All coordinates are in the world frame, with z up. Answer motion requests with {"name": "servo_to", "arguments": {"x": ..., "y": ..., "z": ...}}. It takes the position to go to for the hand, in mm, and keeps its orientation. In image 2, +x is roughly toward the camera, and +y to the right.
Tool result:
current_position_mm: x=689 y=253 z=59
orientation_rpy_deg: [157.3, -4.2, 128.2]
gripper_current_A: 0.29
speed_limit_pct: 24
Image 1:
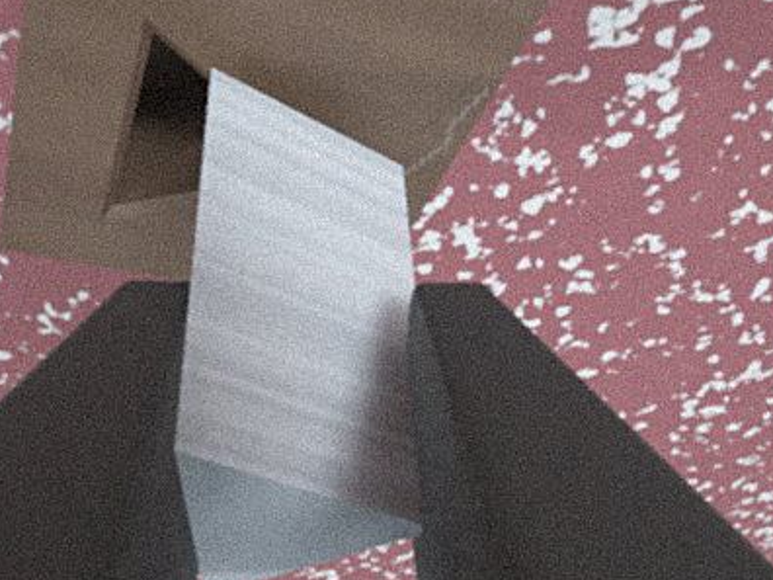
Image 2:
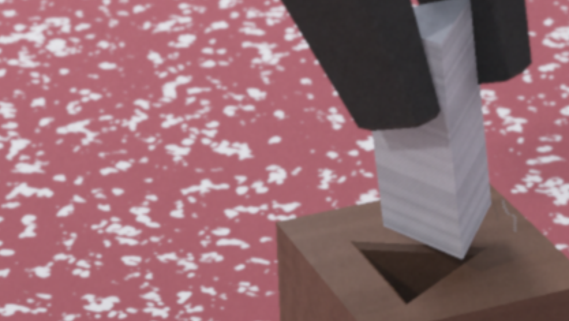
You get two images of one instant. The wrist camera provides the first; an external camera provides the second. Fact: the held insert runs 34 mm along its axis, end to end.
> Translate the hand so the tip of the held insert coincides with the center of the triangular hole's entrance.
{"name": "servo_to", "arguments": {"x": 694, "y": 248, "z": 56}}
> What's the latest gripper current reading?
0.29 A
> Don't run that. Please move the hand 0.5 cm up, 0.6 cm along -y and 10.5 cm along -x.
{"name": "servo_to", "arguments": {"x": 584, "y": 247, "z": 64}}
